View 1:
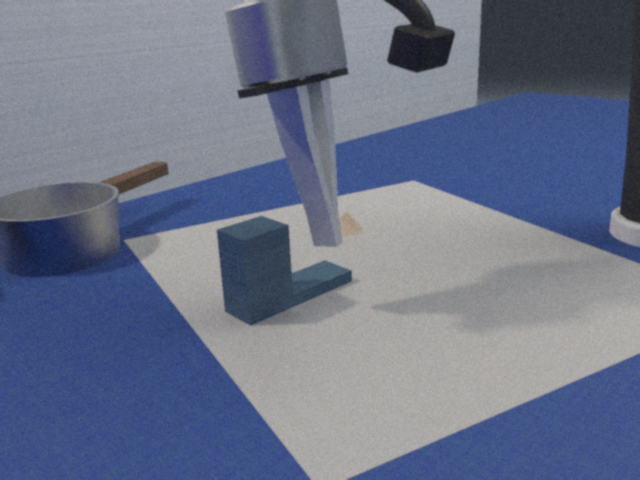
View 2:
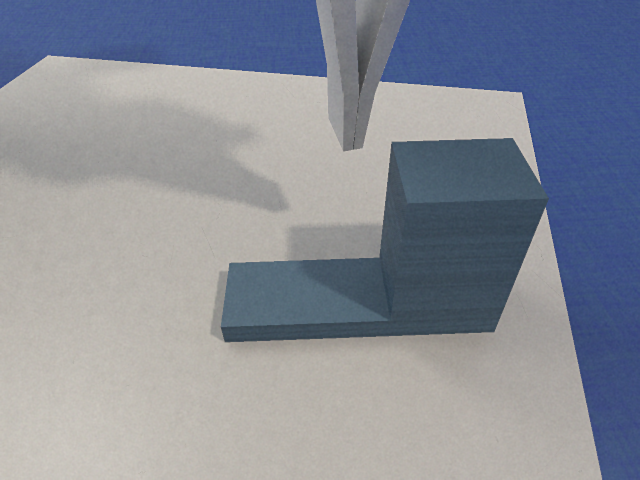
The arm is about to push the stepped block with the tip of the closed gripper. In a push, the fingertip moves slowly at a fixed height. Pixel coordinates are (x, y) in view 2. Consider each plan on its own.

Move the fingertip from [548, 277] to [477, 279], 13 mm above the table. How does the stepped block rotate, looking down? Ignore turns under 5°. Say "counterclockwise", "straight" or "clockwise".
straight

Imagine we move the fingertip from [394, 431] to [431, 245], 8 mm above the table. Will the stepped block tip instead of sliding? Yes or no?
No

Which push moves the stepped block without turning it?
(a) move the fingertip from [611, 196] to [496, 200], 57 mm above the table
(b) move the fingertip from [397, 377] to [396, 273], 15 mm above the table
(a)
